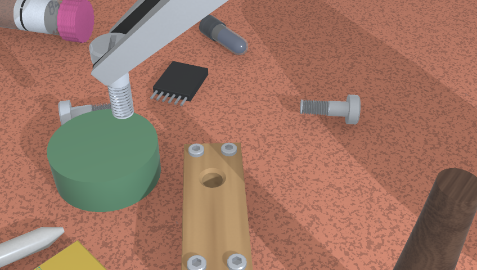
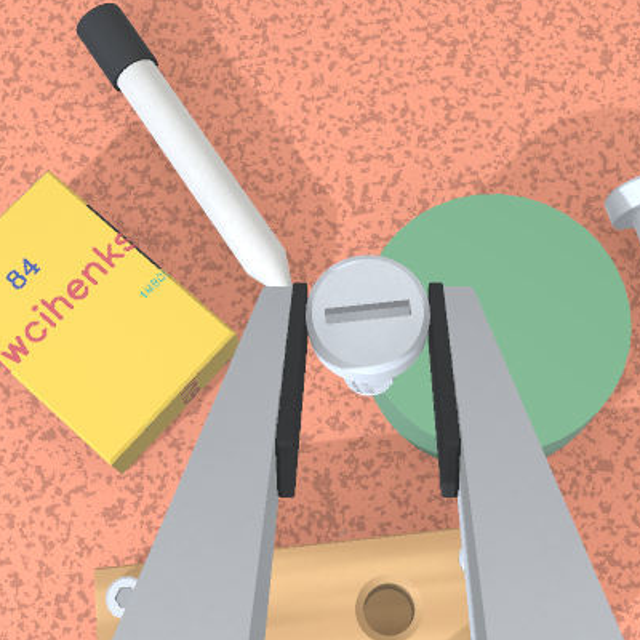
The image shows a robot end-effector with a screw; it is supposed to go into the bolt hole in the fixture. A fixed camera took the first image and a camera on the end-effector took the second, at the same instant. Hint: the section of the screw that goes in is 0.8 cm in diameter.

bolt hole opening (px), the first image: (212, 177)
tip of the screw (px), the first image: (123, 112)
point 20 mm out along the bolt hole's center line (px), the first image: (211, 141)
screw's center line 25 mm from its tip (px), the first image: (114, 54)
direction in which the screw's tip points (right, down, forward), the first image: [-0.02, 0.75, 0.66]
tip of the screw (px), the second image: (368, 370)
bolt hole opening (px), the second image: (389, 608)
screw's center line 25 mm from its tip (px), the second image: (368, 322)
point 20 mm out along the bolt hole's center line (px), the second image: (391, 602)
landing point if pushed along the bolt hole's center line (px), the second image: (369, 419)
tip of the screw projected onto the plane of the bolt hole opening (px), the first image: (134, 179)
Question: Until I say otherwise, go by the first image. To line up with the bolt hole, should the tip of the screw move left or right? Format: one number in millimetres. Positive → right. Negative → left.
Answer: 31.9
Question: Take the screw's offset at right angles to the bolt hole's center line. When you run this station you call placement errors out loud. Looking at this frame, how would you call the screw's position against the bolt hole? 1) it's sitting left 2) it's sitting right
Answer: 1
